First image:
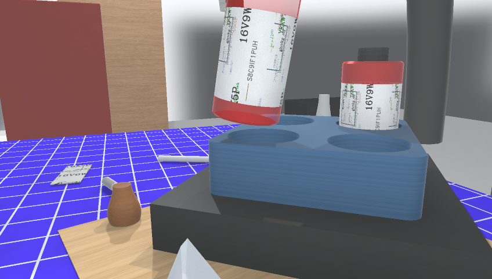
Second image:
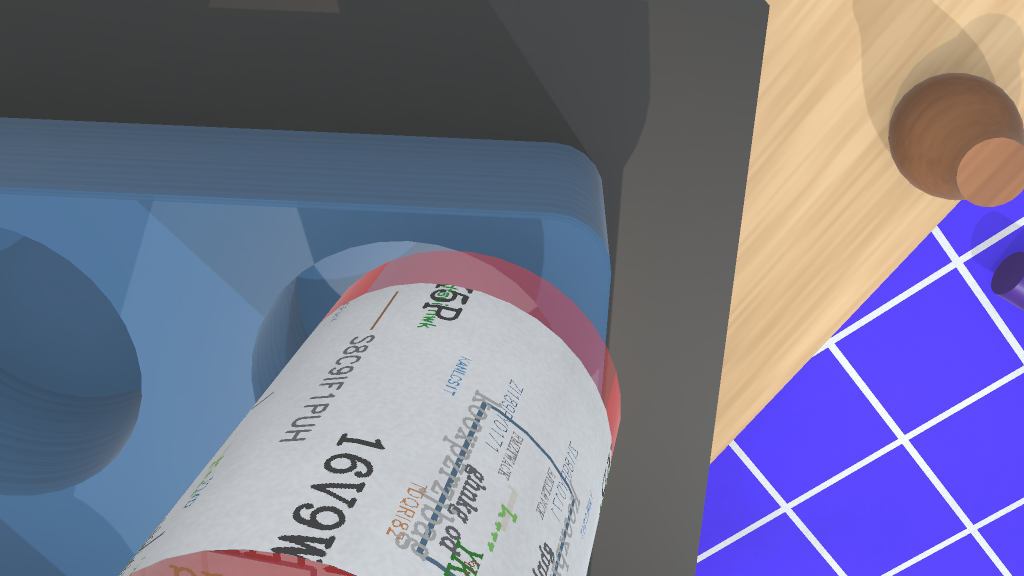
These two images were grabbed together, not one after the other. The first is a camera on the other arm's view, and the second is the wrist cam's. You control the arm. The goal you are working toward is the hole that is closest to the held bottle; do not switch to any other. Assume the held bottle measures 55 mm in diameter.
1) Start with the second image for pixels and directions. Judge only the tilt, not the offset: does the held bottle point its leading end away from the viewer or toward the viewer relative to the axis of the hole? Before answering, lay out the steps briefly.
If it were straight, the held bottle would be seen about 31° from end-on
It's seen about 34° from end-on
Its tail end leans 34 - 31 = 3° away from the viewer, so its leading end points toward the viewer
=> Toward
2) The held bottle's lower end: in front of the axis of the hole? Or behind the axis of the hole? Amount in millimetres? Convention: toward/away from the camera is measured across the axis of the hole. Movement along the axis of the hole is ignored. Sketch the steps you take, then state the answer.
The second image: leading end at (467,388), hole at (408,387)
The first image: leading end at (245,117), hole at (263,135)
Let g be the gap along the axis, d the offset away from the second image's camera, and s the offset to the right in the second image
s ≈ 10.6 mm
In the second image it looks -2.1 mm out along the axis: 0.52 g + 0.86 d - 0.04 s = -2.1
In the first image it looks 14.3 mm out along the axis: 0.98 g + 0.18 d + 0.09 s = 14.3
Solving: g = 15.7 mm, d = -11.5 mm
=> 11.5 mm in front
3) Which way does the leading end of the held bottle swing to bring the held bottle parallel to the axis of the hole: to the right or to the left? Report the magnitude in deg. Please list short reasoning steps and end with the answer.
Leading end at (467,388)
30 mm back along its center line: (419,488)
If it were straight, that would be at (452,488)
The difference has a component of 31.4 px to the left
At about 6.57 px/mm, that's 31.4 / 6.57 = 4.8 mm
Its tail end leans asin(4.8 / 30) = 9° that way, so its leading end points to the right
=> 9° left
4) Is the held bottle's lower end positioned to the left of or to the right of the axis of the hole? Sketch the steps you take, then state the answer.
Leading end at (467,388), hole at (408,387)
Gap along the axis ≈ 15.8 mm
Pushed straight in, it lands at (473,346)
Its miss has a component of 55.6 px to the right
Scale that way ≈ 5.22 px/mm
Offset = 55.6 / 5.22 = 10.7 mm
=> Right
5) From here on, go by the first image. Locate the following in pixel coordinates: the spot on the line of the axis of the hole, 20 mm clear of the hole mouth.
(263,111)
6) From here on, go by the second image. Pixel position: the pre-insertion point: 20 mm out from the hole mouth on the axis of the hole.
(394,444)
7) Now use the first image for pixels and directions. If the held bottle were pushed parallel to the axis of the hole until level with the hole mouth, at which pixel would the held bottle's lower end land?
(245,136)
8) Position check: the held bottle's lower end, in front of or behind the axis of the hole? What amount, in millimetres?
5.2 mm in front
